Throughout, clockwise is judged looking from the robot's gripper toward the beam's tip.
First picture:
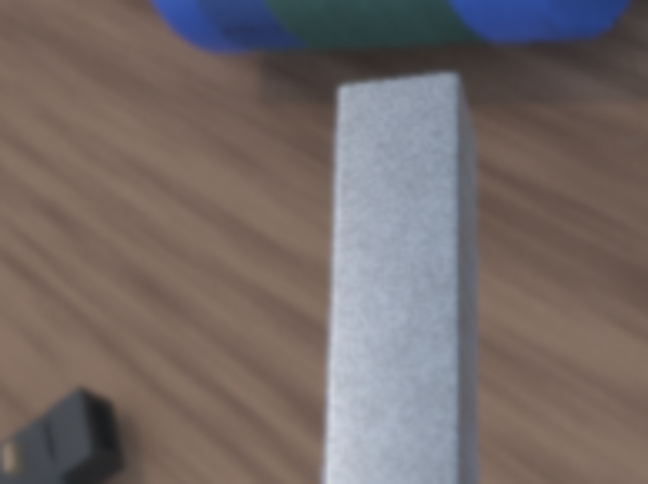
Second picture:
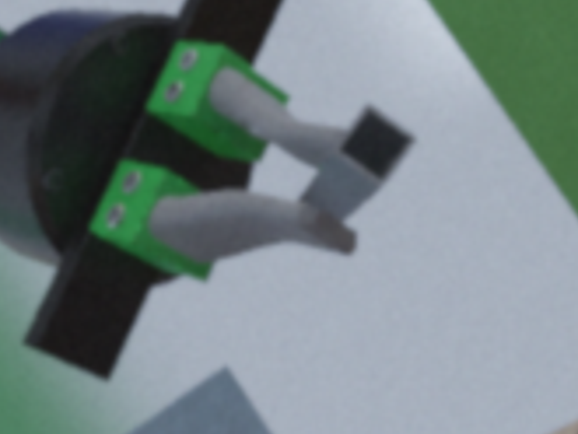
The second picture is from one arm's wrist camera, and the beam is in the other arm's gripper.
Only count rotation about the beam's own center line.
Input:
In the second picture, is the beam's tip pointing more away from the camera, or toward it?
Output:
toward
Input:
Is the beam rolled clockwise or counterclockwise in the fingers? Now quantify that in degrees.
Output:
12 degrees counterclockwise
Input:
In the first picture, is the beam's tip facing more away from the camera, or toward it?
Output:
away
